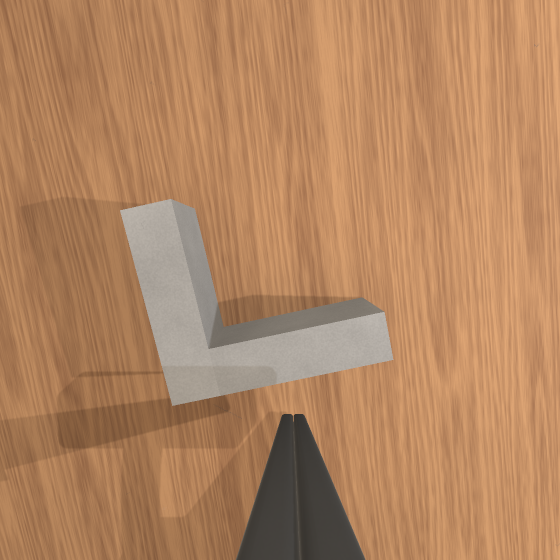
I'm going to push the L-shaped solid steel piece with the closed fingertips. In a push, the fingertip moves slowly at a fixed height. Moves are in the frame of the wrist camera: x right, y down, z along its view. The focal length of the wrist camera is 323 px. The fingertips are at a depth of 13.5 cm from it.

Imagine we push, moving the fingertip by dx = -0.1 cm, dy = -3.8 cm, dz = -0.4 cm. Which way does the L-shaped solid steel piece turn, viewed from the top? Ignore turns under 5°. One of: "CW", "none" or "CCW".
CCW

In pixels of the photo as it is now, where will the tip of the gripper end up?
[290, 332]

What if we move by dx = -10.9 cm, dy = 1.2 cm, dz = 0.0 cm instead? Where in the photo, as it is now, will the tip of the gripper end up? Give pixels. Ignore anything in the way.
[33, 449]

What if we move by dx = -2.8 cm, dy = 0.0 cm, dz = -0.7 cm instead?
[223, 429]

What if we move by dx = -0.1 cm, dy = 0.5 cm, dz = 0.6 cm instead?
[291, 427]

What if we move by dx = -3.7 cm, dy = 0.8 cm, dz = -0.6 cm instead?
[200, 448]

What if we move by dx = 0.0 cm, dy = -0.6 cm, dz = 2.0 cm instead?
[291, 390]
